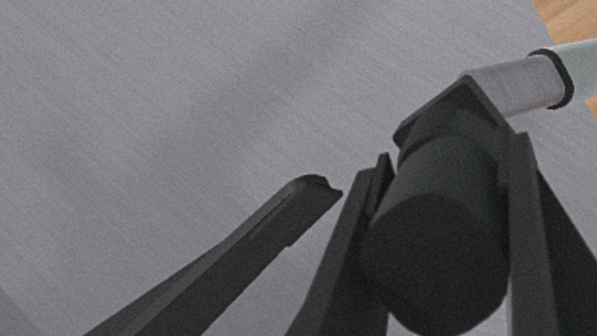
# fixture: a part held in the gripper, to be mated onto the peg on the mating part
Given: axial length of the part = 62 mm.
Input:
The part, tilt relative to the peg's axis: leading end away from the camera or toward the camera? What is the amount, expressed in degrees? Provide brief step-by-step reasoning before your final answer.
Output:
Leading end at (468, 144)
50 mm back along its center line: (443, 233)
If it were straight, that would be at (288, 204)
The difference has a component of 116.6 px toward the camera
At about 5.84 px/mm, that's 116.6 / 5.84 = 20.0 mm
Its rear end leans asin(20.0 / 50) = 24° that way, so its leading end points away from the camera
So: away, 24°
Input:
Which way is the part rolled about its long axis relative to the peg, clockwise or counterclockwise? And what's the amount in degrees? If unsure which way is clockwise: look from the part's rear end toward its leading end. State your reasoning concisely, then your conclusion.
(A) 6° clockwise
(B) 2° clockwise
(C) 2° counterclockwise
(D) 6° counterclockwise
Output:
Across its leading end, its midline runs from (432, 98) to (503, 190)
Matched to the peg, that would run from (437, 94) to (498, 193)
So it's rolled about 6° counterclockwise
So: D
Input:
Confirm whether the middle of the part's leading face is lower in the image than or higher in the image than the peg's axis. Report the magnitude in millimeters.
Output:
lower, 8.0 mm
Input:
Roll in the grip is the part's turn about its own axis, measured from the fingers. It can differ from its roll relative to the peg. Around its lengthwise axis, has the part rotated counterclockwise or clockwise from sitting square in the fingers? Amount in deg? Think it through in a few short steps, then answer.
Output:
Across its leading end, its midline runs from (432, 98) to (503, 190)
Square in the fingers, that would run from (453, 88) to (482, 199)
So it's rolled about 23° counterclockwise
So: counterclockwise, 23°
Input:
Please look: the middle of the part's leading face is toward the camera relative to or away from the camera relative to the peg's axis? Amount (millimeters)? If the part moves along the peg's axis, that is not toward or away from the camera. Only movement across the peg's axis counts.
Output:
toward, 5.2 mm
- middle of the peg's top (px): (476, 97)
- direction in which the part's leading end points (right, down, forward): [0.15, -0.13, 0.98]
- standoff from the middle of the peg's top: 16.8 mm
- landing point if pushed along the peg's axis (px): (510, 129)
